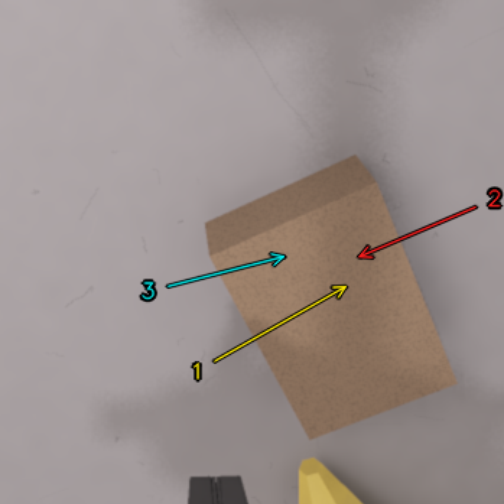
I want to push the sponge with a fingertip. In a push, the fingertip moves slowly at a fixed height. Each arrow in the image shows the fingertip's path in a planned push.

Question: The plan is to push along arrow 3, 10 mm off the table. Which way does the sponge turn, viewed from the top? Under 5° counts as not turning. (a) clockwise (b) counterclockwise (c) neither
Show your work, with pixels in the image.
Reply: The push goes from [167, 286] to [283, 256].
In the image, it goes mostly right.
The center of mass is at [331, 303]. Projected to the push's height, it's at [329, 298].
The push's line passes above the center of mass.
Pushing right, above the center of mass, turns it clockwise.
Answer: a
